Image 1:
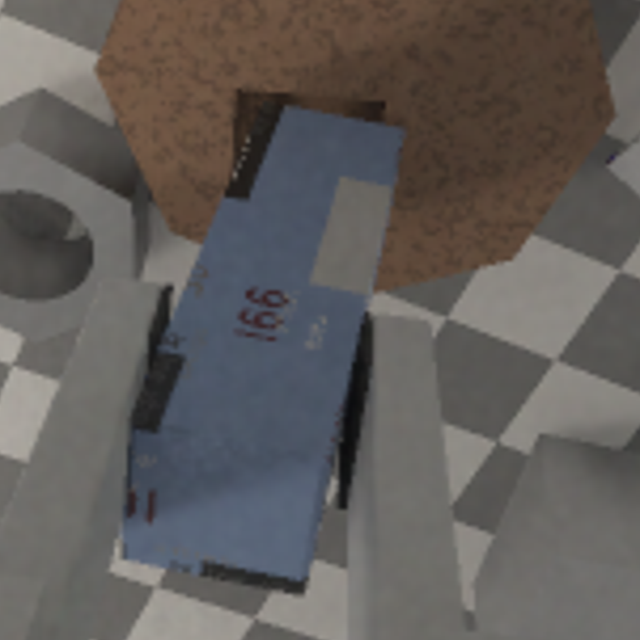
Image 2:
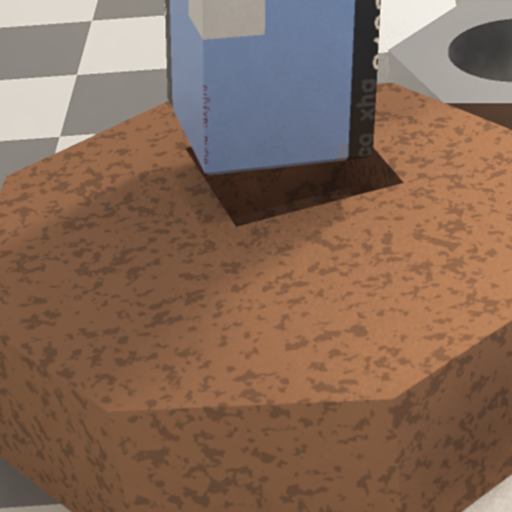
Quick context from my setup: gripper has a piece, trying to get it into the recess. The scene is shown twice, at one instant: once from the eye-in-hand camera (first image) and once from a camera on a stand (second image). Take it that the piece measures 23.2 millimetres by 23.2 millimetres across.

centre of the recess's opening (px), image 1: [305, 160]
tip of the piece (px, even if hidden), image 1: [325, 174]
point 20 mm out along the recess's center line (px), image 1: [299, 223]
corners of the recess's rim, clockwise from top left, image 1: [235, 88], [385, 101], [371, 226], [230, 215]
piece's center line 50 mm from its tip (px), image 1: [269, 353]
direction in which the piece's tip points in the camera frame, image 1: [0.13, -0.57, 0.81]
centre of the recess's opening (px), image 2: [291, 165]
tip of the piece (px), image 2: [267, 131]
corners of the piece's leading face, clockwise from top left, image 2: [174, 105], [319, 91], [364, 158], [209, 175]
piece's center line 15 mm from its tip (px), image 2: [268, 29]
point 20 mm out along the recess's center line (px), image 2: [277, 36]
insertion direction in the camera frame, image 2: [0.06, 0.81, 0.59]
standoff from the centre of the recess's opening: 7 mm
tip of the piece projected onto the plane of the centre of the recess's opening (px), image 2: [272, 176]
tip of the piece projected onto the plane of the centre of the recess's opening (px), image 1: [326, 152]
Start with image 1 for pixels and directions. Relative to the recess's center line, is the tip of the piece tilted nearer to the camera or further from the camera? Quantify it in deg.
further, 1 degree
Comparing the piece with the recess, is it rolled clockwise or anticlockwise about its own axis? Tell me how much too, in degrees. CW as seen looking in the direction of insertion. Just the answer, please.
clockwise, 3 degrees
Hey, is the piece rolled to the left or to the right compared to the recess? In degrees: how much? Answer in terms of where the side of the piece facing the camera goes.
right, 3 degrees
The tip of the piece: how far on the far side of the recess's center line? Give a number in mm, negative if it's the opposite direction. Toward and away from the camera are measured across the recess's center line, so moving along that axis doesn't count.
-2
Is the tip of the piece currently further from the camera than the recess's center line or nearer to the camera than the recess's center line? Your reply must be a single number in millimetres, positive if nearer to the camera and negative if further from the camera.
2
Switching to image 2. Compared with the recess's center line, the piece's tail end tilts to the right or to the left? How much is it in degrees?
right, 7 degrees
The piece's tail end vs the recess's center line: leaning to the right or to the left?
right
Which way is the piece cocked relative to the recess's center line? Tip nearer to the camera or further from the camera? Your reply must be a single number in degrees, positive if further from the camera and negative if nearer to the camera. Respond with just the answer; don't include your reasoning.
-1
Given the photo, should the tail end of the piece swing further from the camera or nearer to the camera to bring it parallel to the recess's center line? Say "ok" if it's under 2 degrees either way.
ok
